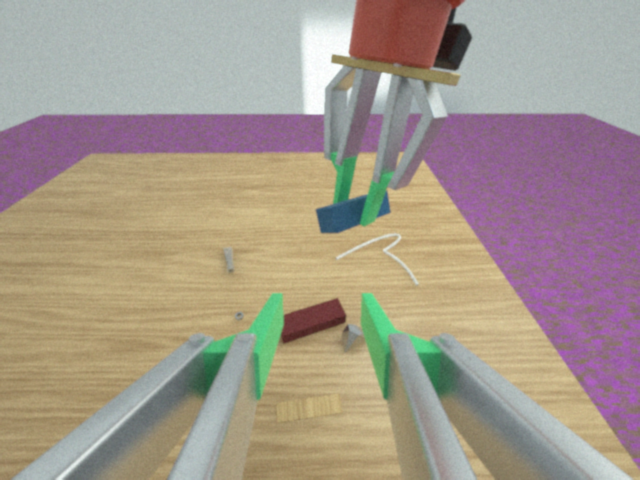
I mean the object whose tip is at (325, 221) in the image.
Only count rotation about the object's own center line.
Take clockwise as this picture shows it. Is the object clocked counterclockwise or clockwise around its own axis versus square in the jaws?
Counterclockwise
